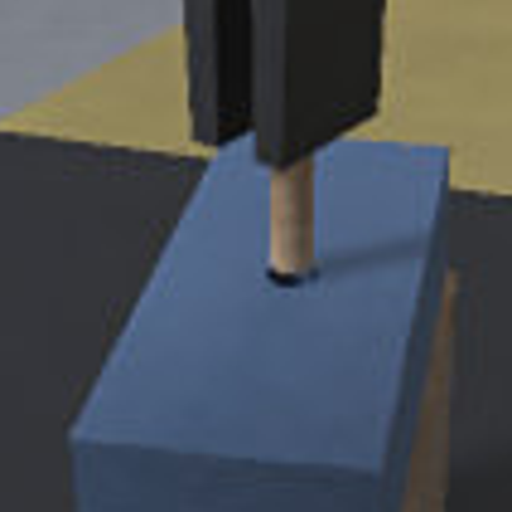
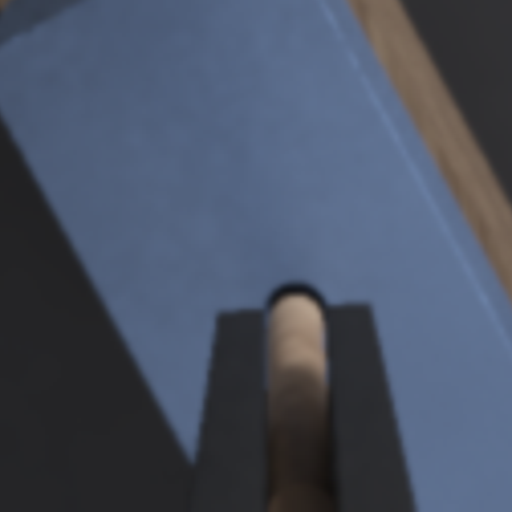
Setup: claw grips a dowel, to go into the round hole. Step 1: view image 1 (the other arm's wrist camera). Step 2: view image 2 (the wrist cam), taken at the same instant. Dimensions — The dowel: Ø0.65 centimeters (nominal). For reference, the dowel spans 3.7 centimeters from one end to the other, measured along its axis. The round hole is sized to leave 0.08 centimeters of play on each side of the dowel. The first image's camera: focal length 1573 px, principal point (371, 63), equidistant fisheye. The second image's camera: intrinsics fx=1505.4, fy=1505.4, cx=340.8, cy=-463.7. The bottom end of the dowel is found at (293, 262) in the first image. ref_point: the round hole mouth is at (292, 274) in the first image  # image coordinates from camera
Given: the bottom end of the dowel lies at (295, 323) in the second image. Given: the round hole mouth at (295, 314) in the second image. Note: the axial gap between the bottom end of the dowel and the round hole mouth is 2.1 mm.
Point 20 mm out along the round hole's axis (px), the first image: (291, 154)
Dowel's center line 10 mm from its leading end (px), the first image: (292, 203)
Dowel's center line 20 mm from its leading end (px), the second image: (298, 416)
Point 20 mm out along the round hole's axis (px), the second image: (298, 406)
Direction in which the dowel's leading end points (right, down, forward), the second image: [-0.05, 0.02, 1.00]
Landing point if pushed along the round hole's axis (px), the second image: (295, 315)
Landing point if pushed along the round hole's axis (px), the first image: (293, 274)
